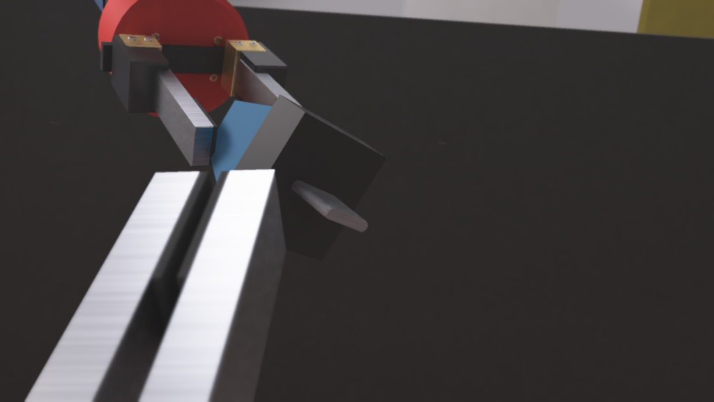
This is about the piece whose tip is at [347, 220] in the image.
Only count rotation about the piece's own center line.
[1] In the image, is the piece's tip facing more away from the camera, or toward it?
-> Toward
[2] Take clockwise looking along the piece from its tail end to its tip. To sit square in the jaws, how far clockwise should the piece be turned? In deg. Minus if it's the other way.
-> 28
